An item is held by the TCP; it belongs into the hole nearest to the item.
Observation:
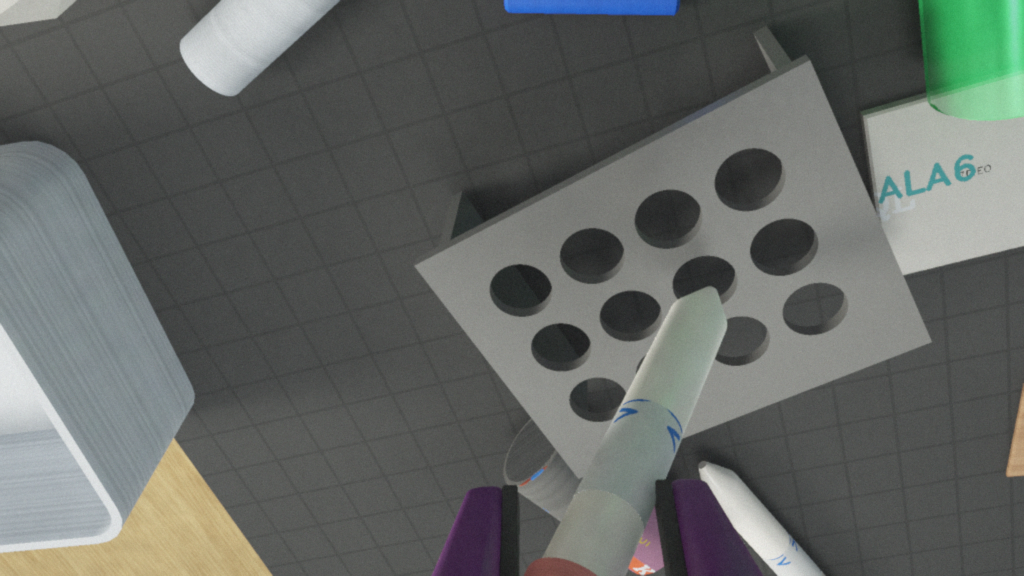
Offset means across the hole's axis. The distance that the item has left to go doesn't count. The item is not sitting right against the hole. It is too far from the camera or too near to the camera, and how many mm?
Too near to the camera, by 3 mm.

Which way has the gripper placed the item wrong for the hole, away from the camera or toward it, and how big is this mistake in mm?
Toward the camera, 3 mm.

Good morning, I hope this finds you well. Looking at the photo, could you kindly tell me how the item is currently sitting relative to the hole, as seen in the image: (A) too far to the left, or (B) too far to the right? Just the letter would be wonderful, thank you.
B

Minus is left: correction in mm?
-1 mm

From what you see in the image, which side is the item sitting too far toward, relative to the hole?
The right

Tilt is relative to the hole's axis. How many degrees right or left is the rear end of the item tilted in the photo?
21° left.

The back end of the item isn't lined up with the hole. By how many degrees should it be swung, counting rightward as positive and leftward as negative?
+21°
